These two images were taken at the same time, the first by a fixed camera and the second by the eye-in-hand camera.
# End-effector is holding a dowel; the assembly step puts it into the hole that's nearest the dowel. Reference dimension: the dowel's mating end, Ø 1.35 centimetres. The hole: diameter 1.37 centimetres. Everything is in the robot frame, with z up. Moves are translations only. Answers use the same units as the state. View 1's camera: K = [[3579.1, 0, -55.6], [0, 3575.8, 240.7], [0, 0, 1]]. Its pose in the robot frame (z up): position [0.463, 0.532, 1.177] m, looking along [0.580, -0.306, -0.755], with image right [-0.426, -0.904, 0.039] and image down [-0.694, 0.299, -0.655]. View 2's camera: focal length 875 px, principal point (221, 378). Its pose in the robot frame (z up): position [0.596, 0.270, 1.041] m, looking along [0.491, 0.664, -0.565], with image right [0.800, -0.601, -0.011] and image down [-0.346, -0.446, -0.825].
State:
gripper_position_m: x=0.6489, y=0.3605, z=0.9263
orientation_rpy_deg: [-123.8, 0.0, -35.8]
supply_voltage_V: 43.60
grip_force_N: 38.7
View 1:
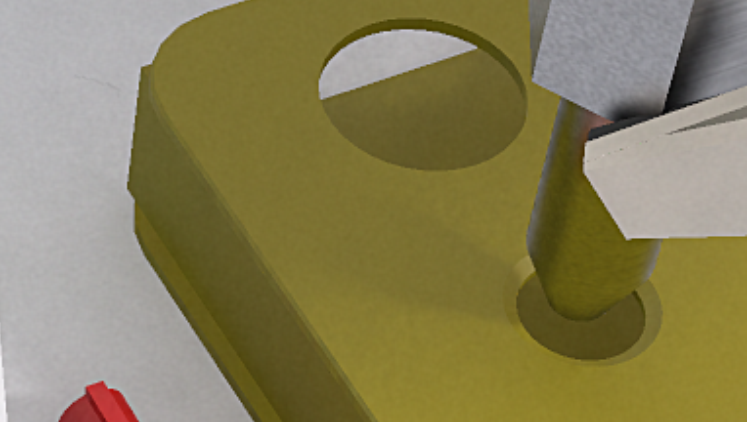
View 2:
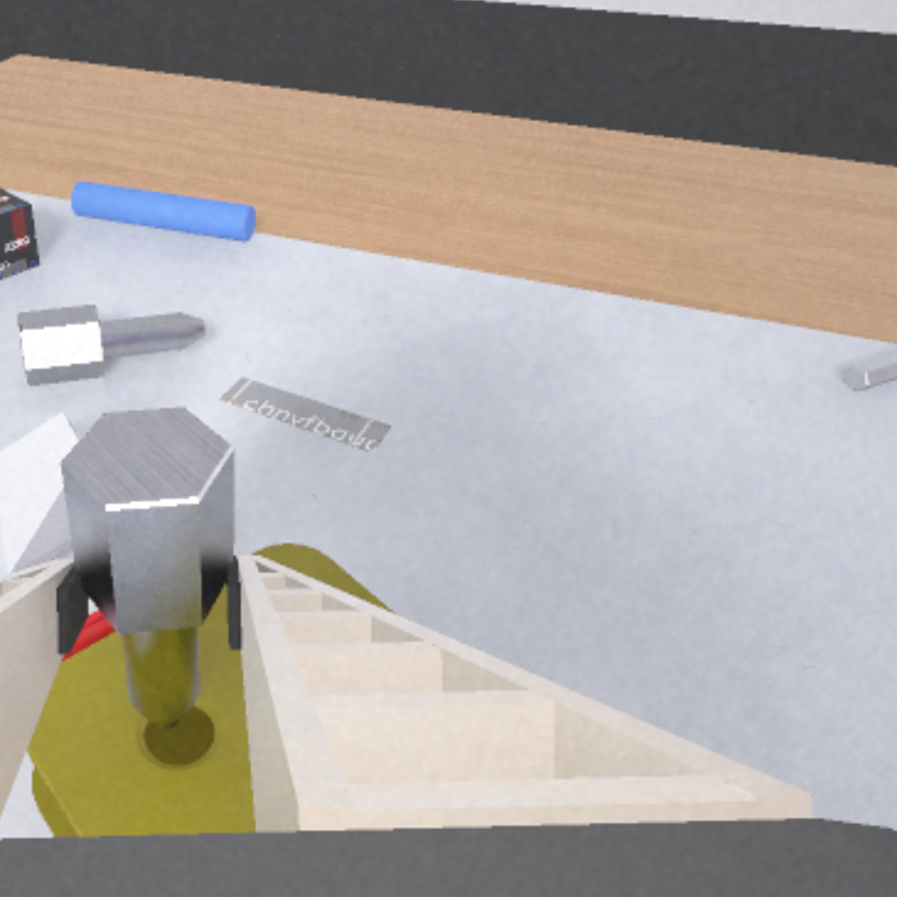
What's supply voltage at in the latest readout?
43.60 V
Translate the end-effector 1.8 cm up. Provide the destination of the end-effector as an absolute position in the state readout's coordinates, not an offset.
x=0.6489, y=0.3605, z=0.9443
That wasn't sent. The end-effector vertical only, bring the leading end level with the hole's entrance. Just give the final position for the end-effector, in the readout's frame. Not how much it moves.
x=0.6489, y=0.3605, z=0.9226
